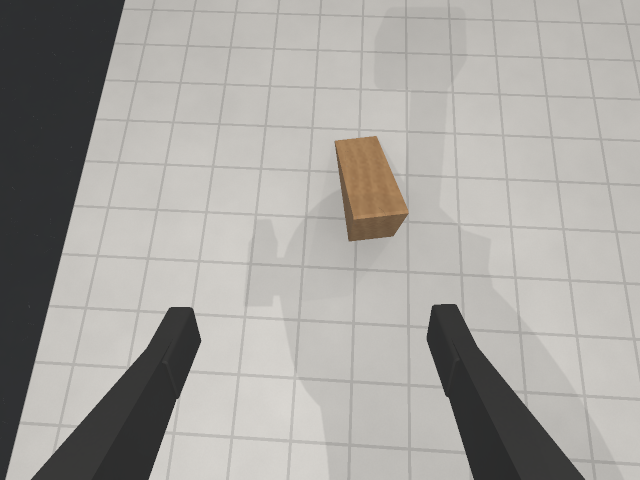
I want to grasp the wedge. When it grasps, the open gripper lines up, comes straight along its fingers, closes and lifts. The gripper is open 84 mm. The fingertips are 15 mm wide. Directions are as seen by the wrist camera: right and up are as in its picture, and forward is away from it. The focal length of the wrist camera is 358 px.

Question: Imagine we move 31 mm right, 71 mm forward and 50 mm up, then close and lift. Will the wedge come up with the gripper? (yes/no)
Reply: yes

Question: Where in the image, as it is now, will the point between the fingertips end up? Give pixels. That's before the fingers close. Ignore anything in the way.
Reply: [371, 205]

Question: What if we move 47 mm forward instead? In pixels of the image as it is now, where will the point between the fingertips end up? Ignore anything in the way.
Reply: [314, 301]

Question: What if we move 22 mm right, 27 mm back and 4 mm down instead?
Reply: [385, 359]

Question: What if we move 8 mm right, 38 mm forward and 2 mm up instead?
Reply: [330, 299]

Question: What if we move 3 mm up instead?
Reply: [312, 314]
